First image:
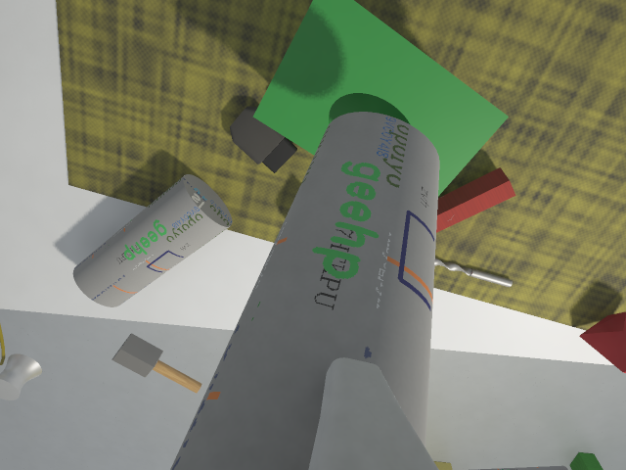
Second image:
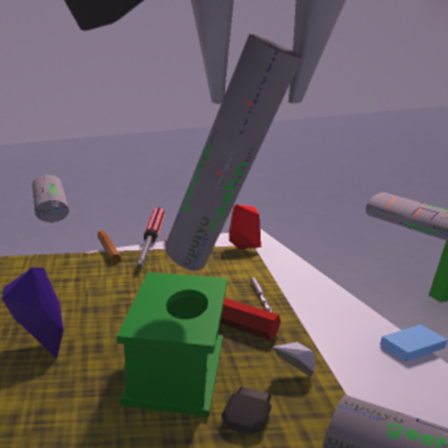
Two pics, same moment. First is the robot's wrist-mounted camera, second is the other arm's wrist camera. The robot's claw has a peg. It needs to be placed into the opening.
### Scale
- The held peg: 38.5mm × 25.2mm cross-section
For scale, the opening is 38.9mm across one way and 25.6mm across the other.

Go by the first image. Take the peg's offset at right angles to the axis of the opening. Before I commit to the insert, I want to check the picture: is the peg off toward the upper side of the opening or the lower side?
It's off toward the upper side in the picture.
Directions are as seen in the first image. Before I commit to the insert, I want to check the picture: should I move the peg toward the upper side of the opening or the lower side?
Move it toward the lower side in the picture.
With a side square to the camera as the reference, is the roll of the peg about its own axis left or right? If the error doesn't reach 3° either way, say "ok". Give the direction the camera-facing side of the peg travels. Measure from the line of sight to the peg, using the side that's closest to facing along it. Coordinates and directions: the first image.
Right
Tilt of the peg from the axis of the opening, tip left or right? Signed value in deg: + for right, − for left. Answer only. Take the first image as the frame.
11
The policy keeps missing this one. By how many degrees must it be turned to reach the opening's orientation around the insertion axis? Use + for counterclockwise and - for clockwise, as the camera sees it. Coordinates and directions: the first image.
-13°
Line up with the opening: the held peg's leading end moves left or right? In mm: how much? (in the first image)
Left, 0.7 mm
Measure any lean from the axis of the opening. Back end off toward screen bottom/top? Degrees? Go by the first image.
Toward screen bottom, 17°
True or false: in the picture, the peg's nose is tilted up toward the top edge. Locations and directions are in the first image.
True
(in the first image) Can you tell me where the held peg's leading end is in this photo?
(381, 152)
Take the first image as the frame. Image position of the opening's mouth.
(372, 132)
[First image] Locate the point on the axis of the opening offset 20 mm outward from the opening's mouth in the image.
(375, 146)
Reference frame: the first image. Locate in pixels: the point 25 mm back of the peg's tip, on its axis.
(369, 202)
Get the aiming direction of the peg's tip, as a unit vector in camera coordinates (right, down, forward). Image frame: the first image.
[0.26, -0.71, 0.66]
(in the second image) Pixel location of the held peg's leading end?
(185, 253)
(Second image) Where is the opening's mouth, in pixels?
(187, 303)
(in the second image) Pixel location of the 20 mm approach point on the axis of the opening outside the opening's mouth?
(188, 273)
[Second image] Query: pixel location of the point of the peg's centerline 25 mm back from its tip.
(202, 213)
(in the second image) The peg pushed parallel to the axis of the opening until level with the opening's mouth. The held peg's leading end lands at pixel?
(184, 303)
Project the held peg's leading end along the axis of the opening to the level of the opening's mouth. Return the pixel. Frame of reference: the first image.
(374, 128)
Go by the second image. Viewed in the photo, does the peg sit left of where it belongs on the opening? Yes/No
Yes
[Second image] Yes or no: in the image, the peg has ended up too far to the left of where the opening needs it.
Yes
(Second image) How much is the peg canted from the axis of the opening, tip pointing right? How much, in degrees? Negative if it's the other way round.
-20
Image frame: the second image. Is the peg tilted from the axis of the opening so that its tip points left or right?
Left
